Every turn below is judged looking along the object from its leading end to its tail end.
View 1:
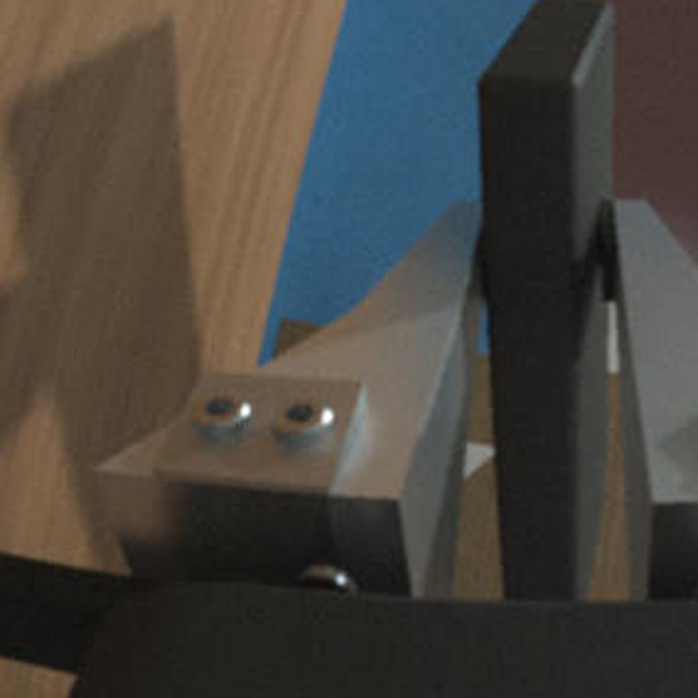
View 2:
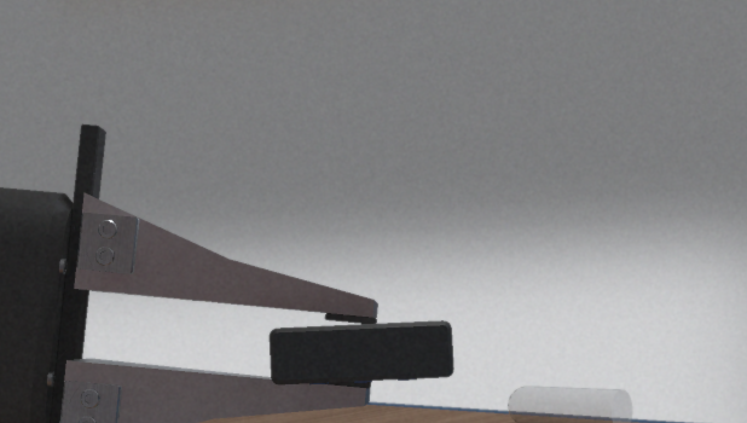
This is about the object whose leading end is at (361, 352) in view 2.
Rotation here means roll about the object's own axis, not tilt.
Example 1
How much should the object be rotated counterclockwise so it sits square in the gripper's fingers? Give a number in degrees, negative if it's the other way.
-8
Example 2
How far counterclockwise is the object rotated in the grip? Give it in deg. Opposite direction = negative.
8
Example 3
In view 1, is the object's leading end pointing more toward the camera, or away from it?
Away
